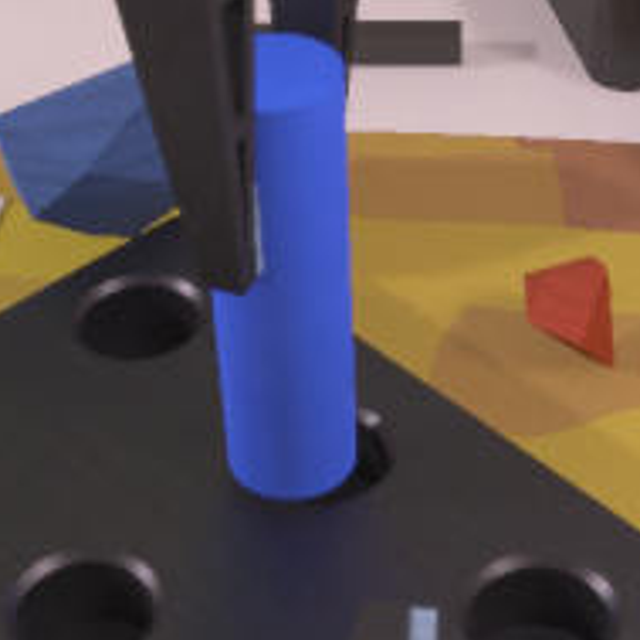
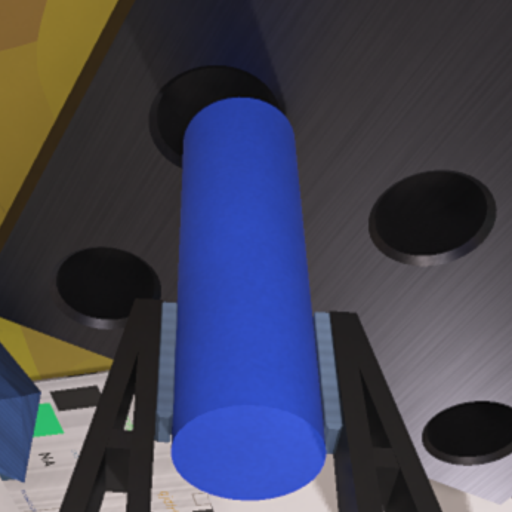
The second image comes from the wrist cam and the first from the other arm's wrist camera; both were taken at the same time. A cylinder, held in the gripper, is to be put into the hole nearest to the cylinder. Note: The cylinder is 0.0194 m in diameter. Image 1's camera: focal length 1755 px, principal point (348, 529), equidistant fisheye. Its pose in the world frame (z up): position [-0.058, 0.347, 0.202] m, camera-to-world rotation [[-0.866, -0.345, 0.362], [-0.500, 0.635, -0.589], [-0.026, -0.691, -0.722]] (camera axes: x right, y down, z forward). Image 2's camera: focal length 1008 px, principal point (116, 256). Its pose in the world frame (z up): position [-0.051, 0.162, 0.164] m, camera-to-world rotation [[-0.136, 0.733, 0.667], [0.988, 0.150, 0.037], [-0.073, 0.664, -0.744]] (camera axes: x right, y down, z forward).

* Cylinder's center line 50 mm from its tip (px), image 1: (274, 181)
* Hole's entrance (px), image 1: (321, 450)
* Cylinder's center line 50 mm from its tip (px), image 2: (244, 355)
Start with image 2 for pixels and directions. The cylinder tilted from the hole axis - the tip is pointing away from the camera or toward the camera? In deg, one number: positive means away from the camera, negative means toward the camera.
0
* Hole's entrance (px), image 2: (214, 122)
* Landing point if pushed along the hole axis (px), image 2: (238, 136)
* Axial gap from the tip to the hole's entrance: 2.5 mm
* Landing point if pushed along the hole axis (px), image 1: (293, 465)
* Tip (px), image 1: (292, 453)
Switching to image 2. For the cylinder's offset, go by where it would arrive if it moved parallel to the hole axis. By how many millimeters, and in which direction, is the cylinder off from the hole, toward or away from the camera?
3.1 mm away from the camera
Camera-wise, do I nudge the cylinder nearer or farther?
nearer
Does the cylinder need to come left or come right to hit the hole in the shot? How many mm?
Left, 4.2 mm
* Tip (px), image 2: (238, 144)
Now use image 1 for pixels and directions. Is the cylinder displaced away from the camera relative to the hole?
No
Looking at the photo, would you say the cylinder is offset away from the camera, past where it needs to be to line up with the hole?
No
